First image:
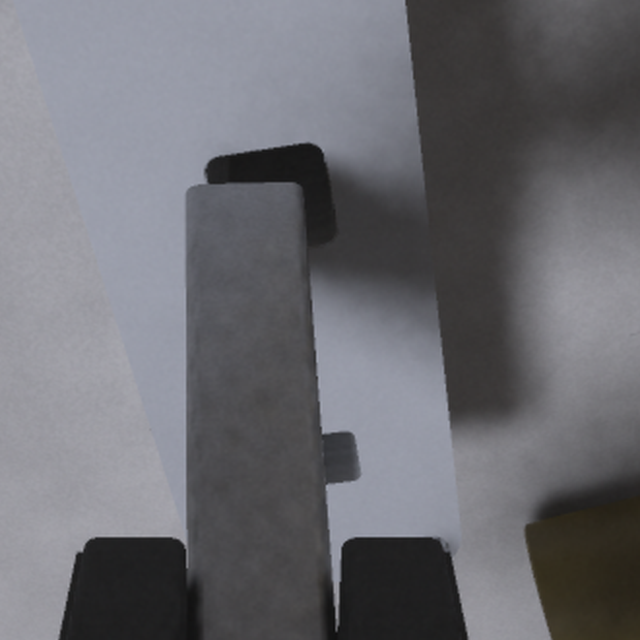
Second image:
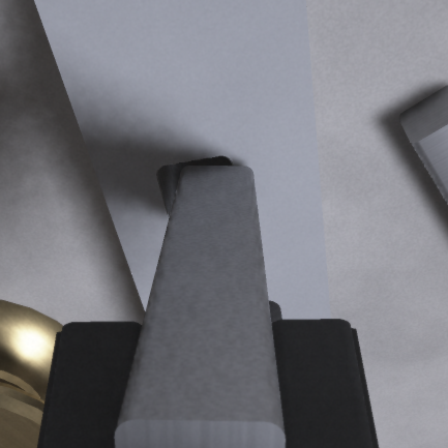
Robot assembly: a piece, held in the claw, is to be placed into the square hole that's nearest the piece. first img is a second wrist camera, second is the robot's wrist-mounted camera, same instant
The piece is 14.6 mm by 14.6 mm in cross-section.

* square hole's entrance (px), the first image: (272, 202)
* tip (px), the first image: (244, 223)
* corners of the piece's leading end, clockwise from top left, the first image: (184, 184), (304, 181), (300, 258), (190, 261)
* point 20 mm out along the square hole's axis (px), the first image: (271, 292)
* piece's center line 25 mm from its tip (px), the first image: (251, 386)
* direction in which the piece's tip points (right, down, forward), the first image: [-0.04, -0.84, 0.54]
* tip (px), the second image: (216, 201)
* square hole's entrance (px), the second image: (199, 192)
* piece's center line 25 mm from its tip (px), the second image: (214, 248)
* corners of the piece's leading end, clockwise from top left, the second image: (180, 165), (254, 165), (252, 235), (181, 234)
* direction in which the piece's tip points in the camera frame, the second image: [0.03, -0.44, 0.90]
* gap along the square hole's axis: 0.40 cm
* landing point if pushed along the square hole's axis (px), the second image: (216, 190)
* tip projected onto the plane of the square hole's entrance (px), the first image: (245, 206)
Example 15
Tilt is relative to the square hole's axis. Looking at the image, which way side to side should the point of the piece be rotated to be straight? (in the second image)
Left
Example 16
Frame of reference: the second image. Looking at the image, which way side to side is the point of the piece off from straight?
Right
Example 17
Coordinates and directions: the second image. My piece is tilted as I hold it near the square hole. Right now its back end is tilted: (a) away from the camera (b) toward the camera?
b
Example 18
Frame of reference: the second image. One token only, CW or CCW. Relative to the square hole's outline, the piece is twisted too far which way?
CW
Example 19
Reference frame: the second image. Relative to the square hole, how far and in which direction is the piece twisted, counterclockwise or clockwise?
It's twisted 10.2° clockwise.
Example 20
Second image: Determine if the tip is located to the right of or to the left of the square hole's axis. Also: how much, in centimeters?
right, 0.35 cm
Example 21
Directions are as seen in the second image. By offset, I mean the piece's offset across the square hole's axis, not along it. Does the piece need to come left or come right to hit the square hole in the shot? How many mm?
Left, 3.5 mm
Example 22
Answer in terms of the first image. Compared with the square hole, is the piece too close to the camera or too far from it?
Too far
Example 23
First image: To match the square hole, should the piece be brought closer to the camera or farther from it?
Closer
